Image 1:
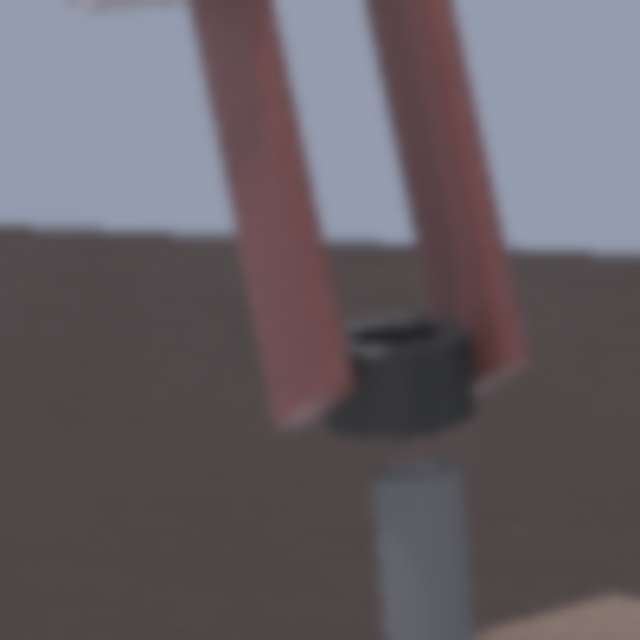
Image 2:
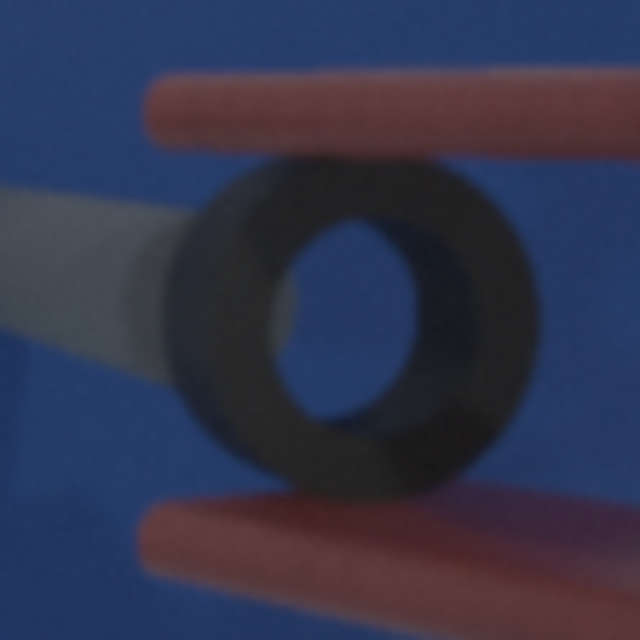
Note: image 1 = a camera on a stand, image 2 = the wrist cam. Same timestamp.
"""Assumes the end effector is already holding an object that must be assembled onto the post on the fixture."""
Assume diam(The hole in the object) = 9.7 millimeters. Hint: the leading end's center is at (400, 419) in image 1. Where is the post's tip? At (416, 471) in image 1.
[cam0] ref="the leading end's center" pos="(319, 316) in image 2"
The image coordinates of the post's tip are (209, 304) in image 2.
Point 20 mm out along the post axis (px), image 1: (400, 279)
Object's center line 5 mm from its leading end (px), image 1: (396, 372)
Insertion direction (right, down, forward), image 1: [0.05, 0.98, 0.20]
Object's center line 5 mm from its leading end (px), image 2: (350, 322)
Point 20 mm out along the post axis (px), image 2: (346, 337)
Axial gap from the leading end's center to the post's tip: 5 mm
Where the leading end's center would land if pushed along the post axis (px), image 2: (288, 309)
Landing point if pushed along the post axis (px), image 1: (404, 464)
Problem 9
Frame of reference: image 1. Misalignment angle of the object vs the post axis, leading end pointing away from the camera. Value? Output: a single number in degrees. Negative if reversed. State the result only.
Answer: 3
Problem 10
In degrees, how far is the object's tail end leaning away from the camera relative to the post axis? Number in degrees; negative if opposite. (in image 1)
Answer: -3
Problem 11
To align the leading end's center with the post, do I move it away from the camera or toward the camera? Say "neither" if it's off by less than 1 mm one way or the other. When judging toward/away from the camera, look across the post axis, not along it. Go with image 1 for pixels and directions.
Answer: Toward
